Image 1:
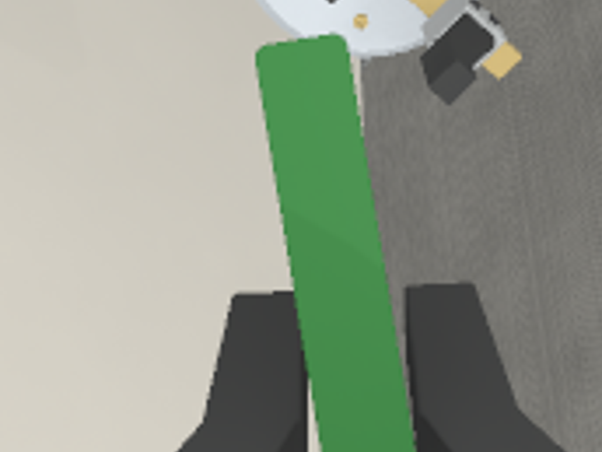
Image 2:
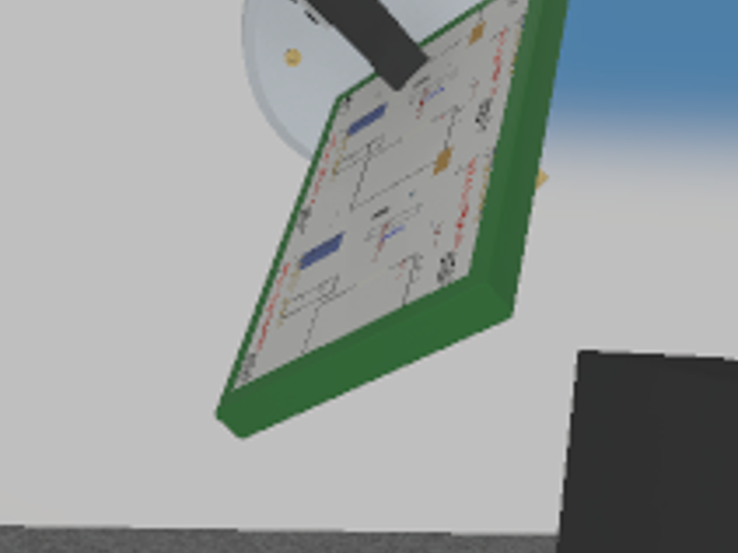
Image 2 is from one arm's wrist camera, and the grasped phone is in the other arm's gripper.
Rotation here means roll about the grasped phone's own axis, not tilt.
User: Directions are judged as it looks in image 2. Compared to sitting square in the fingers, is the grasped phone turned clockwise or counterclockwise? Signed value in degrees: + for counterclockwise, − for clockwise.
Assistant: -6
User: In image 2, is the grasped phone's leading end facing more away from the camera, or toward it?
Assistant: toward
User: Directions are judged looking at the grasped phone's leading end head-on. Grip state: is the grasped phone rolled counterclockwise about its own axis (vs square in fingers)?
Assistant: no
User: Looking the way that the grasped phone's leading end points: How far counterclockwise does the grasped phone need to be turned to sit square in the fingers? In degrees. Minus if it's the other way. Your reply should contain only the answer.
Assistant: -6
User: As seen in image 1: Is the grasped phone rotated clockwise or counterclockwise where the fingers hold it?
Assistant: counterclockwise
